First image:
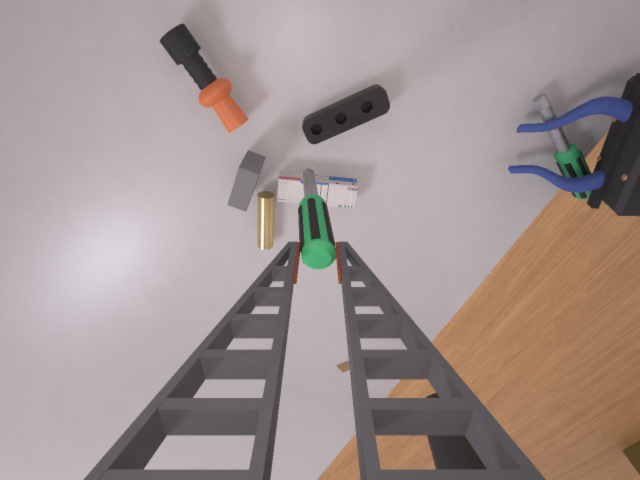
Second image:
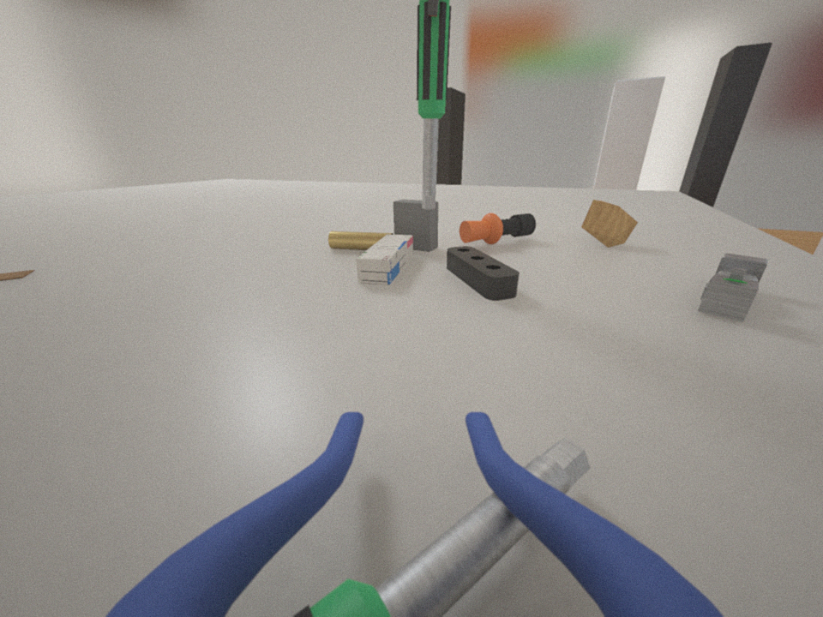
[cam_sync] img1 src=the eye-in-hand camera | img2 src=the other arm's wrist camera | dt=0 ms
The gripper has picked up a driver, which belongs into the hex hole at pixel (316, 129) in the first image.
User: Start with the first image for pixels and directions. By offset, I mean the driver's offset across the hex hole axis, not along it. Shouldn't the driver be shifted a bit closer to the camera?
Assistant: Yes
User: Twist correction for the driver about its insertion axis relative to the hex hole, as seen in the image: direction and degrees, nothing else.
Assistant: counterclockwise 22°
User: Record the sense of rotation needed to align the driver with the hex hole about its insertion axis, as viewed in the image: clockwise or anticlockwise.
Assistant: anticlockwise
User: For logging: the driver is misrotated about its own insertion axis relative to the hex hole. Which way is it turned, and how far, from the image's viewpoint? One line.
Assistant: clockwise 22 degrees
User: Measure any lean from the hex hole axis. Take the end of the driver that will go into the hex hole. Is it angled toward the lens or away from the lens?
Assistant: Away from the lens
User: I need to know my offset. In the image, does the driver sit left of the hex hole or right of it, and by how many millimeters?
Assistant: Left of it, 5.7 mm
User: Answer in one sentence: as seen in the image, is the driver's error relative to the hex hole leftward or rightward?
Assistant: Its error is leftward.
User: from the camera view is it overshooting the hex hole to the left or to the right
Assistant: to the left
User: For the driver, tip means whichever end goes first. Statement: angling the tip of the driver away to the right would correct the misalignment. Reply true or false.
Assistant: true
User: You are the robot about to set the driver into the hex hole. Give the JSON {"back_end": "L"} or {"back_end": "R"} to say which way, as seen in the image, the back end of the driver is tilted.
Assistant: {"back_end": "R"}
